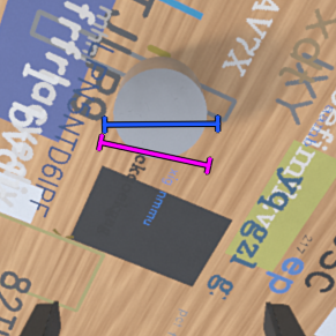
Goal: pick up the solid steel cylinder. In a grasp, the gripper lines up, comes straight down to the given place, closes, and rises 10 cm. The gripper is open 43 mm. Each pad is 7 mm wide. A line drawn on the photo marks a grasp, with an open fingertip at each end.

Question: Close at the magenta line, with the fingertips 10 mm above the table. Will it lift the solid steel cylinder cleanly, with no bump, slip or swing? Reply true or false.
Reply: false
